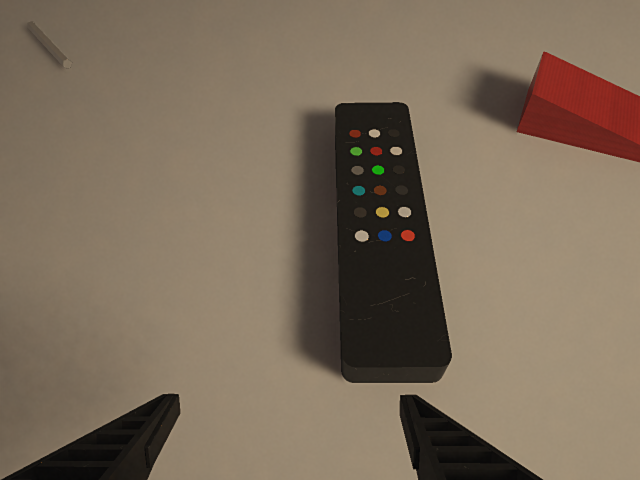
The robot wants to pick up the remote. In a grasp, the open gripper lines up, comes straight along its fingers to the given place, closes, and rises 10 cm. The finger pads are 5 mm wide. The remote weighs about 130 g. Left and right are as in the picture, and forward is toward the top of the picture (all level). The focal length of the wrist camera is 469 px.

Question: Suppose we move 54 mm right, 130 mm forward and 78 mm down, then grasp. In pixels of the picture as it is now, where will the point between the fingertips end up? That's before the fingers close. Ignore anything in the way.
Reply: (406, 208)

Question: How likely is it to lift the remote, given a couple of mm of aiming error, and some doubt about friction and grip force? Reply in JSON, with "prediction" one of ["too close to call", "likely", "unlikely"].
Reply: {"prediction": "unlikely"}
